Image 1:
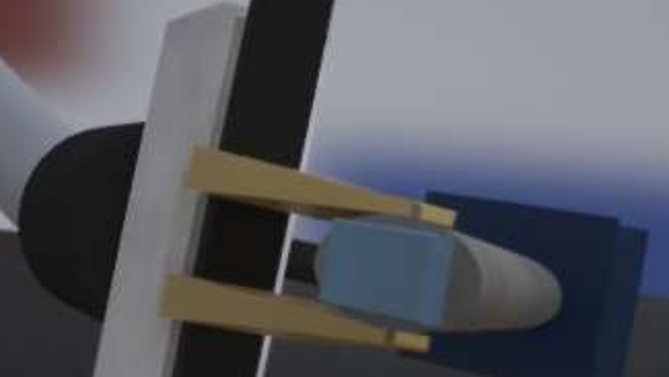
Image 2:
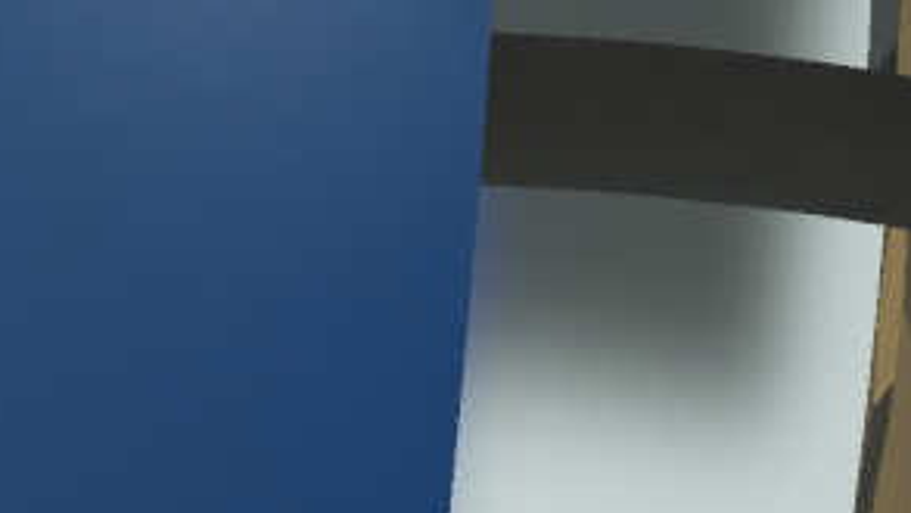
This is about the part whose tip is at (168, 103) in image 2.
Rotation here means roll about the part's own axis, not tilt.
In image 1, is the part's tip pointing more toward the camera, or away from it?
toward
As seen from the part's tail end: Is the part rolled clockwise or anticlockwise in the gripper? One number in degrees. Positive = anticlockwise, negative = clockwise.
-0.7
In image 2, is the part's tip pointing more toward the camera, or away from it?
away
